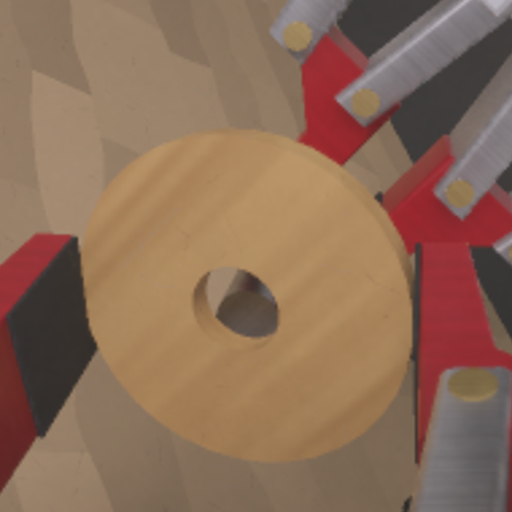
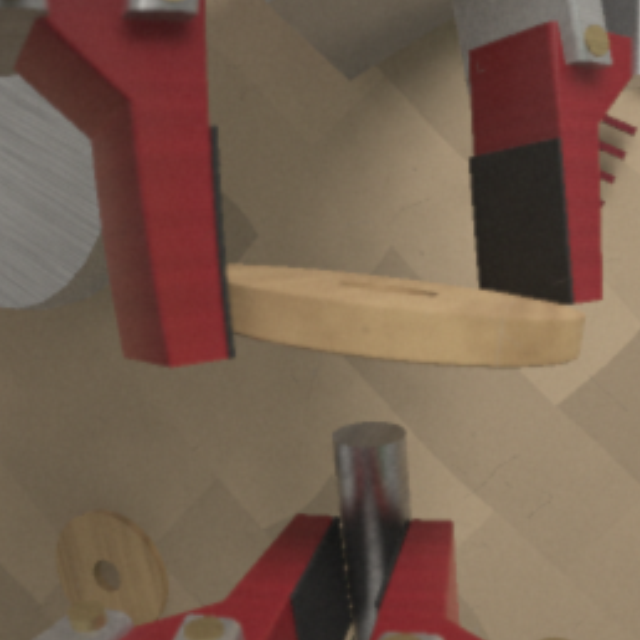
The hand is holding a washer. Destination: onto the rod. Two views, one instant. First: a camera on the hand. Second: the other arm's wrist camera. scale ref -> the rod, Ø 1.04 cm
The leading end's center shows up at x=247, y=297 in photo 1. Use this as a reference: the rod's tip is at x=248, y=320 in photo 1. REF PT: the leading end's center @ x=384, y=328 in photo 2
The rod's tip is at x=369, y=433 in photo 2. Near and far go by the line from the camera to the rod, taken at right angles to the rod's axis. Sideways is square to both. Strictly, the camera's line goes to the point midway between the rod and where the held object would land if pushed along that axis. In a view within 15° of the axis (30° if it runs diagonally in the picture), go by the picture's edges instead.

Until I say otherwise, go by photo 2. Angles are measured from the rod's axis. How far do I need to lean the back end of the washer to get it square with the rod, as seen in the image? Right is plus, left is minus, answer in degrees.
-9°

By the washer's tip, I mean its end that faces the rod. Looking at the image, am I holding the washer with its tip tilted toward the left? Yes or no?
Yes

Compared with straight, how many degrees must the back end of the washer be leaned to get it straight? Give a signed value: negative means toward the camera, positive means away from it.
-5°

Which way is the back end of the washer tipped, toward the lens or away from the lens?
Away from the lens

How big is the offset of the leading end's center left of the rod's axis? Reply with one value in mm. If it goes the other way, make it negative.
-2.8

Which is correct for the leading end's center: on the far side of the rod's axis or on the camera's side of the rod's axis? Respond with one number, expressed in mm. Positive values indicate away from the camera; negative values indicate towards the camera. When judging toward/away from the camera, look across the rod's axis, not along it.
-11.7

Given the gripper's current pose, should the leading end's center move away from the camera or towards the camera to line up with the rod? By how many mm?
11.7 mm away
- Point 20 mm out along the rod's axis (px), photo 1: x=222, y=379
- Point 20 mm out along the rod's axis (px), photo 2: x=360, y=291
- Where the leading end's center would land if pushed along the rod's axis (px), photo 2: x=392, y=464
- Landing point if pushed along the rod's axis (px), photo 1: x=267, y=254

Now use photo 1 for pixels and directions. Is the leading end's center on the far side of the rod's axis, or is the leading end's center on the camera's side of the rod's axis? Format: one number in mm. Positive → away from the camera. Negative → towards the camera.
-12.0

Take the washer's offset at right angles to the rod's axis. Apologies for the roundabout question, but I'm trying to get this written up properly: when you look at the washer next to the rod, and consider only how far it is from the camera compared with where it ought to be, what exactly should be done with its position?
Move it farther from the camera
